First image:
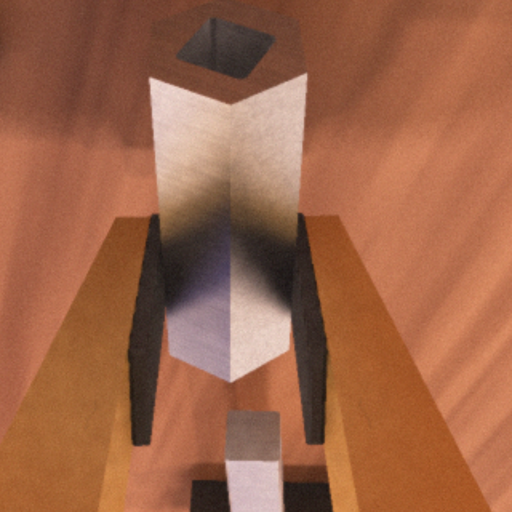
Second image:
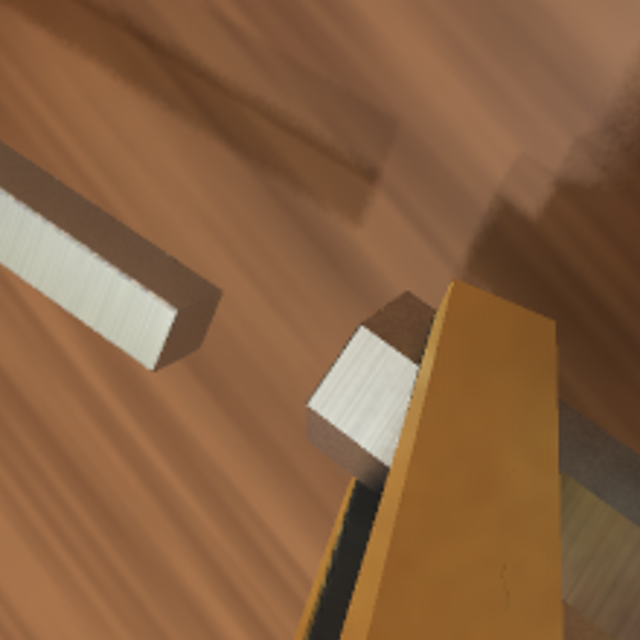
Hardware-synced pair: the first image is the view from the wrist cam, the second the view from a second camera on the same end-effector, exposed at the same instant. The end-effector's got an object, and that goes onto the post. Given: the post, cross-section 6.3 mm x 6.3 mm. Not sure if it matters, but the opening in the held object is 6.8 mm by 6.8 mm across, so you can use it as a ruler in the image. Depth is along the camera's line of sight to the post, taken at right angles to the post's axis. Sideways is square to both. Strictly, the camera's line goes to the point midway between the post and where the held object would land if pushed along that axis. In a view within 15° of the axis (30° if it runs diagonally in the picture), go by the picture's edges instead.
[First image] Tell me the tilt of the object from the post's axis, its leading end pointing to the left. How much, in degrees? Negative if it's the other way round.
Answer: 3

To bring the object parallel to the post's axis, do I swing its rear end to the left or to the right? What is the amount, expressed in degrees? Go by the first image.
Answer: Left, 3°

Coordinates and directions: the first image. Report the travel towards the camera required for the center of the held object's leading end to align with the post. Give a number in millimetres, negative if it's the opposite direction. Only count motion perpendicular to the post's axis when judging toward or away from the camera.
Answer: 6.2

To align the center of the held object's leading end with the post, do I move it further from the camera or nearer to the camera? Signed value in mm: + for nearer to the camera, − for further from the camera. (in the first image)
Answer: 6.2

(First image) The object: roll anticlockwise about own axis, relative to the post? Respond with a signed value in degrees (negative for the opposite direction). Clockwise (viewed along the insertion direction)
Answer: -24

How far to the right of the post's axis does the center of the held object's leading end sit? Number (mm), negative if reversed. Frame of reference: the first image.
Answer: -1.8

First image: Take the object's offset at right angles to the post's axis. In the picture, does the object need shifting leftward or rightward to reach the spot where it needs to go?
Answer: It needs shifting rightward.
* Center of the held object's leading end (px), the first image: (227, 325)
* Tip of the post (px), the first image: (252, 435)
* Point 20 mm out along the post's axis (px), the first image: (245, 333)
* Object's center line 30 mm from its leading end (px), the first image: (227, 130)
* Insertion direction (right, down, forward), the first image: [0.05, 0.76, 0.65]
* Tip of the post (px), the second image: (188, 330)
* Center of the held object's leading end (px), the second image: (356, 363)
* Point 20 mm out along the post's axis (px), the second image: (373, 458)
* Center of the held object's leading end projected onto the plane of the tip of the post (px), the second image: (241, 286)
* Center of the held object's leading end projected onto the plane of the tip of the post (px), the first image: (233, 389)
